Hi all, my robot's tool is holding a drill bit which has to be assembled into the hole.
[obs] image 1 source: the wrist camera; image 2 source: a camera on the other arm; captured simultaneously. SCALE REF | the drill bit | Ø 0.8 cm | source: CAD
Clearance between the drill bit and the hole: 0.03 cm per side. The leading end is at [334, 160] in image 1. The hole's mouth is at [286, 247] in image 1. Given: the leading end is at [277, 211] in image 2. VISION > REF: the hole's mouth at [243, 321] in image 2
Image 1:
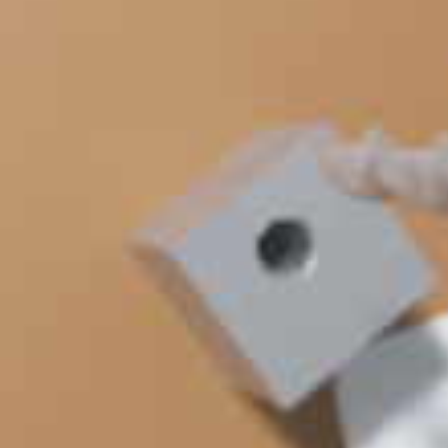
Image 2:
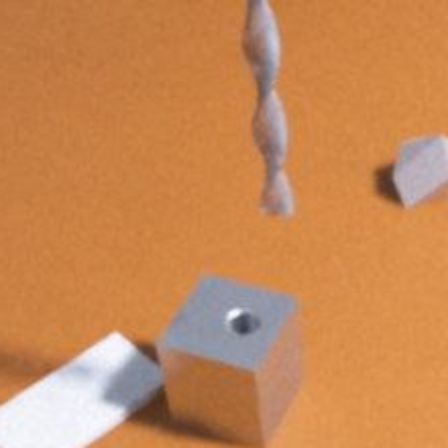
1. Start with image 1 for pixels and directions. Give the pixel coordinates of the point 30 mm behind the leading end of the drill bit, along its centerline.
[428, 171]
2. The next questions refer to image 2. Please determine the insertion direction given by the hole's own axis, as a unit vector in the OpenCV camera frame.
[0.03, 0.61, 0.79]
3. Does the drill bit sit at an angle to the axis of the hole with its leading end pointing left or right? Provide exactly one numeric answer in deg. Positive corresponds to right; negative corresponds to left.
1
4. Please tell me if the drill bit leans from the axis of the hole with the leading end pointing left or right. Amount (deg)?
Right, 1 degree
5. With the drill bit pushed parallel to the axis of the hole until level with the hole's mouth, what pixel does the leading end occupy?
[288, 338]
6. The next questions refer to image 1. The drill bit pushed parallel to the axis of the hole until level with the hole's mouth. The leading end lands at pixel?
[237, 163]
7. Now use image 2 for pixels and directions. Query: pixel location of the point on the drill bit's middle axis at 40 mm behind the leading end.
[261, 53]
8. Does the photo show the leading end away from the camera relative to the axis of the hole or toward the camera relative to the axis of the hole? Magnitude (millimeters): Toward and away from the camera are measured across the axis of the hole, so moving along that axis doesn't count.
Toward, 8.0 mm
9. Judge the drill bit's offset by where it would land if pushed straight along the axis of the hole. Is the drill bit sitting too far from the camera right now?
No
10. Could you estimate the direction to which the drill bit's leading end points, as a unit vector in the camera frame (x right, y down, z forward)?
[0.04, 0.64, 0.76]
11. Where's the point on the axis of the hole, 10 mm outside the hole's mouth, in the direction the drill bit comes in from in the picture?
[239, 294]
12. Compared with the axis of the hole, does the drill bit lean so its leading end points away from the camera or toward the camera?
Toward
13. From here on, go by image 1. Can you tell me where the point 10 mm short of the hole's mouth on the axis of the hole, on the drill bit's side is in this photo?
[307, 250]
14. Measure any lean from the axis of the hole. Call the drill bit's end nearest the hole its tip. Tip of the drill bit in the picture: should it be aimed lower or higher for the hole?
lower
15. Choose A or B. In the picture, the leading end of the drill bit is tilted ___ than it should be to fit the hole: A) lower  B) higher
B
